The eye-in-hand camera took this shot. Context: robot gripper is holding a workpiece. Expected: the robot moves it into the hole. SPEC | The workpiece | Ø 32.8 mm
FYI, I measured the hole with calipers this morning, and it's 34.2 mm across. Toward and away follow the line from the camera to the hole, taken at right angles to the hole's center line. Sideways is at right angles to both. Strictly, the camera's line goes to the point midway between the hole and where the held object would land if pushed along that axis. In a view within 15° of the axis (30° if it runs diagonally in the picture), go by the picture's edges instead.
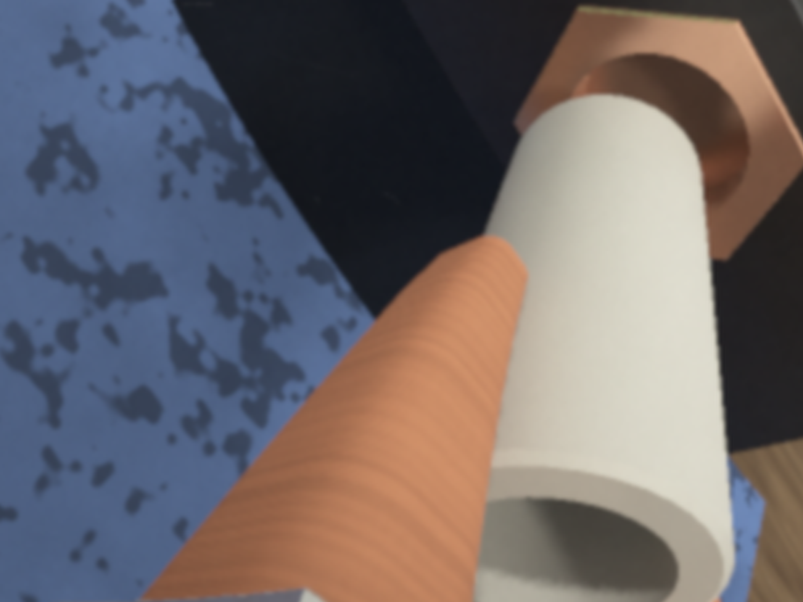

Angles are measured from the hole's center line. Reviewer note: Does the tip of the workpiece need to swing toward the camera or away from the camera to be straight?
The tip needs to swing 9° toward the camera.
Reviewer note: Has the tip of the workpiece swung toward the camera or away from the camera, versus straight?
The tip has swung 9° away from the camera.
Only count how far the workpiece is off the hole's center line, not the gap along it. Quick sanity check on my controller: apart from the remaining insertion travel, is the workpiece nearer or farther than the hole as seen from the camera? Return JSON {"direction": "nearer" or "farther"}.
{"direction": "farther"}
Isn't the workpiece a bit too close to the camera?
No
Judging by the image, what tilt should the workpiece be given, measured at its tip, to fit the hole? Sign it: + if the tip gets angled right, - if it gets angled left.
11°
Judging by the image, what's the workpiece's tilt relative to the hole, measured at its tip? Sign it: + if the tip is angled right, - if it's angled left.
-11°
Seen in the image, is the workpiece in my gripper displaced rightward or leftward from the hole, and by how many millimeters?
Leftward, 3.8 mm
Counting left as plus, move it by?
-3.8 mm
